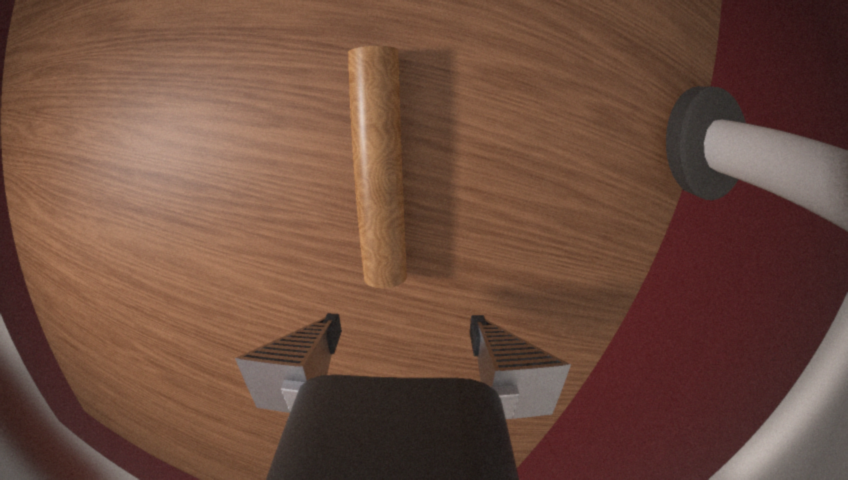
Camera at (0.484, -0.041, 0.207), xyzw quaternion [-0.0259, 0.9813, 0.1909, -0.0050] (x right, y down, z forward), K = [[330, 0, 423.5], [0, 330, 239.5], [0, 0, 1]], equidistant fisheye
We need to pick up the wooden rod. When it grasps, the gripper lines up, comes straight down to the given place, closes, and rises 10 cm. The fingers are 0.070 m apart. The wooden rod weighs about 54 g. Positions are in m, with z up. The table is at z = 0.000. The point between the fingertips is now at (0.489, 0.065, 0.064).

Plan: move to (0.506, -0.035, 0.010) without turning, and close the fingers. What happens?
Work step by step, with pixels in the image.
Open fingertips: (328, 124) and (445, 121)
Their height above the table: 0.010 m
Way in: clear.
The fingers overlap it by 0.019 m from their tips.
Width at the pads: 0.028 m
Once gripped, the pads press on it head-on.
Weight: about 54 g
Center of mass: (378, 170), 0.029 m horizontally from the middle of where it's gripped
The pads can hold that.
Answer: It's held firmly, and lifts cleanly.

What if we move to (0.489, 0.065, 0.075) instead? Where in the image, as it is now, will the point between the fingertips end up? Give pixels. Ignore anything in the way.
(403, 337)

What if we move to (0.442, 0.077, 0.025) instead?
(478, 306)
